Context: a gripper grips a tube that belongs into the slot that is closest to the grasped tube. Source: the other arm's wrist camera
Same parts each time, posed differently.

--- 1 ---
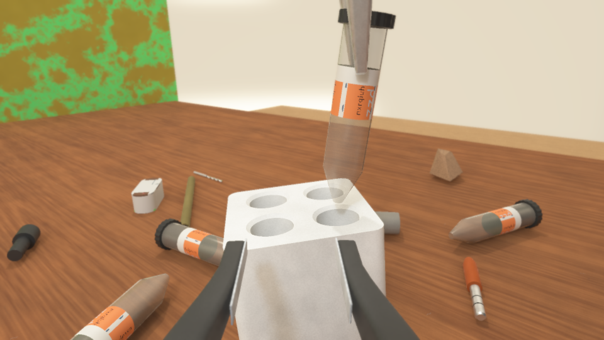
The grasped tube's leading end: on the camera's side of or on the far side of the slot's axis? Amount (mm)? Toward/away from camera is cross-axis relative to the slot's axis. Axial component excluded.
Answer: Far side, 0.7 mm
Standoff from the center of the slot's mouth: 7.2 mm

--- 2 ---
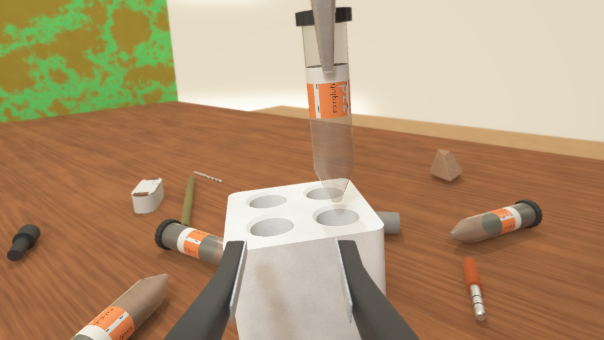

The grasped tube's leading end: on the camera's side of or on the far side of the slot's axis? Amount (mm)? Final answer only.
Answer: 0.0 mm

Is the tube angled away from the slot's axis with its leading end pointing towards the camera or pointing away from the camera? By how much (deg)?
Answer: 0°
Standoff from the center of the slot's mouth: 7.9 mm

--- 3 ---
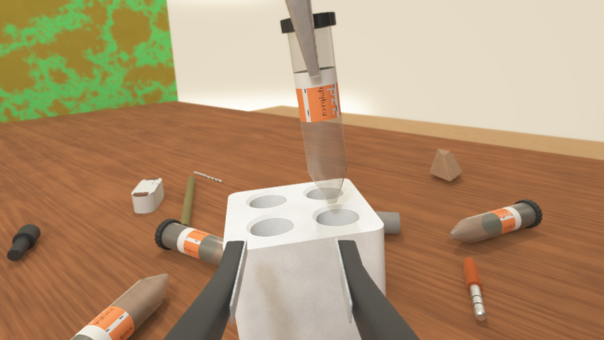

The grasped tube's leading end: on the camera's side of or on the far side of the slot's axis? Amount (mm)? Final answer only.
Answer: Far side, 2.1 mm

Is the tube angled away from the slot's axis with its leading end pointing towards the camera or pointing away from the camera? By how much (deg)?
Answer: 0°
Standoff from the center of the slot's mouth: 6.3 mm

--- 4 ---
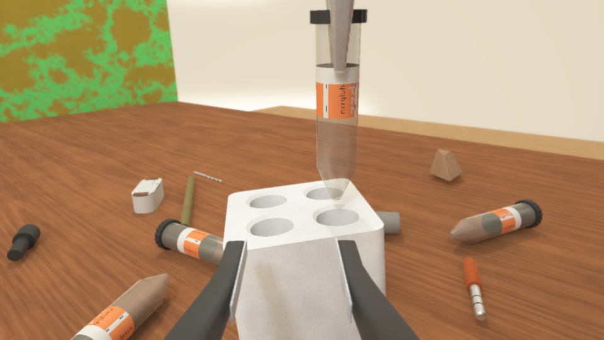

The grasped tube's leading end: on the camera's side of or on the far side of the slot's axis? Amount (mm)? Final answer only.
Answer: Far side, 3.4 mm

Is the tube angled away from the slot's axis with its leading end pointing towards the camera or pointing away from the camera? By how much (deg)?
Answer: Away, 3°
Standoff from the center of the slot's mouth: 7.8 mm

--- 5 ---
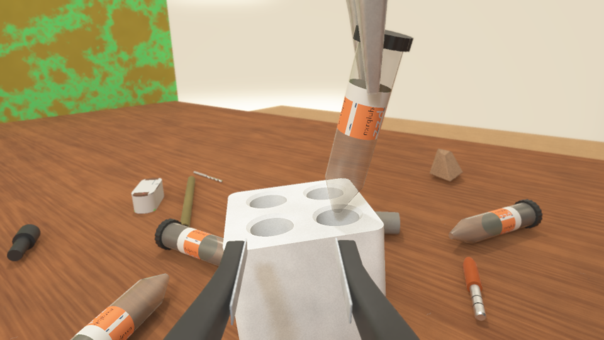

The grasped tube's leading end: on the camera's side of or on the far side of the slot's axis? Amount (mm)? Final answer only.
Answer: Far side, 3.4 mm

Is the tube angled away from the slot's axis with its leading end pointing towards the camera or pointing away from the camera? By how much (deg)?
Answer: Away, 7°
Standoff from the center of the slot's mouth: 0.9 mm

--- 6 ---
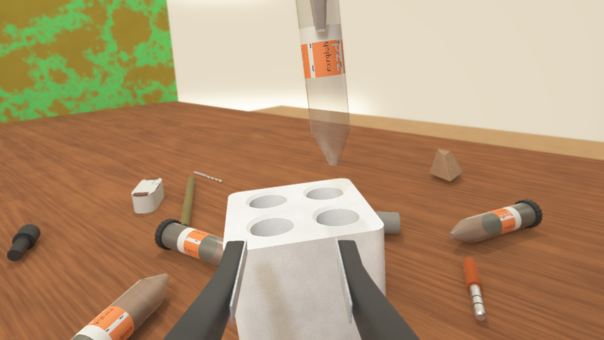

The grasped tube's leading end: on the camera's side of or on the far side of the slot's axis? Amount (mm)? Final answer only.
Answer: Far side, 8.6 mm

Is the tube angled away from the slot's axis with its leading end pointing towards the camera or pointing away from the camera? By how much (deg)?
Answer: Towards, 3°
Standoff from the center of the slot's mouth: 25.2 mm

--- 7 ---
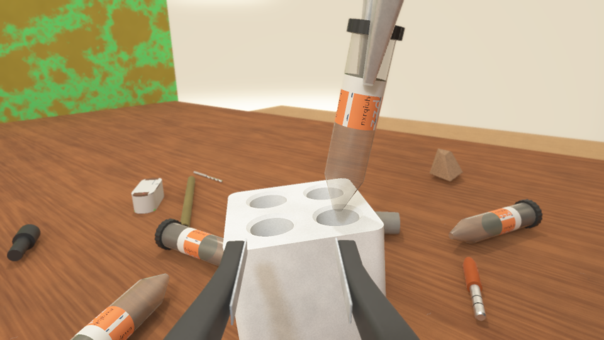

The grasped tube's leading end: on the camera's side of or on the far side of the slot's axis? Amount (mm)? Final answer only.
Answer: Camera's side, 0.6 mm
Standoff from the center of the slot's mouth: 3.3 mm

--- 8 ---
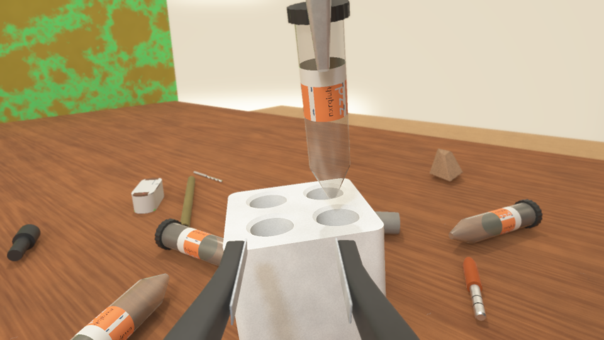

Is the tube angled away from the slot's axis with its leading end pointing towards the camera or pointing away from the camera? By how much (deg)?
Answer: Away, 12°
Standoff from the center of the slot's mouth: 11.2 mm
